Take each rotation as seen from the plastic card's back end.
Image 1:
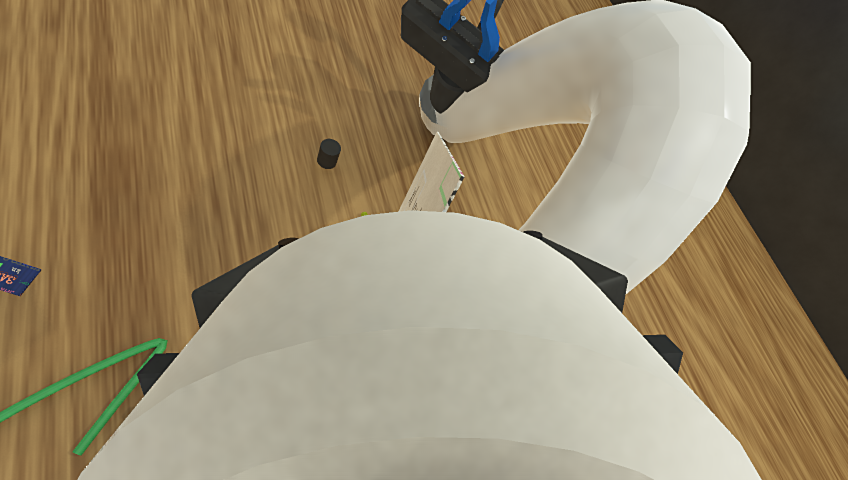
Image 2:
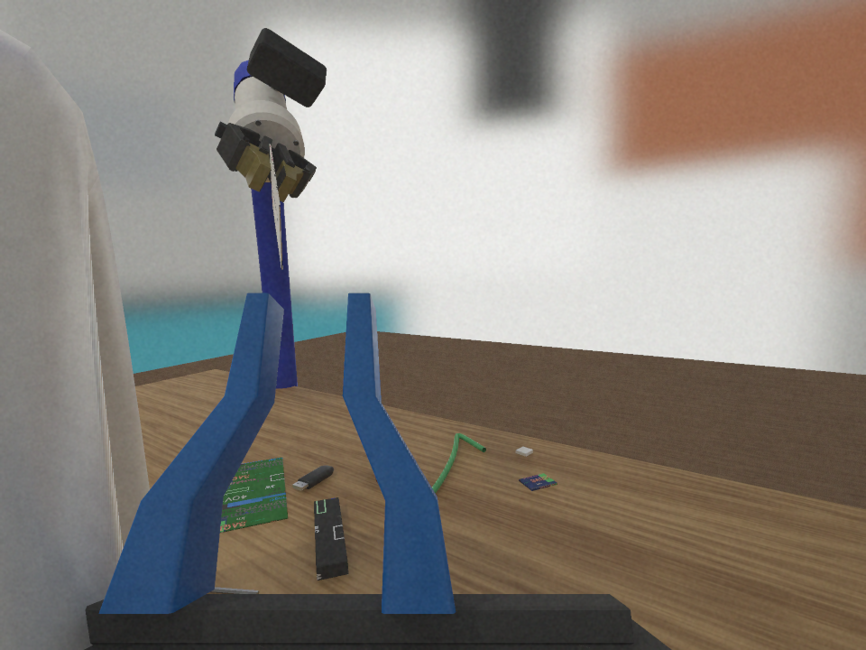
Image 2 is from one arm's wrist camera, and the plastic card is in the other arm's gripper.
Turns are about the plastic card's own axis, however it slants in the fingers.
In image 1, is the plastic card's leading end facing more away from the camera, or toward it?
away
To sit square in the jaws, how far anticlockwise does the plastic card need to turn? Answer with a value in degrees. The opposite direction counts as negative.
27
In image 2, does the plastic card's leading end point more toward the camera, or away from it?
toward
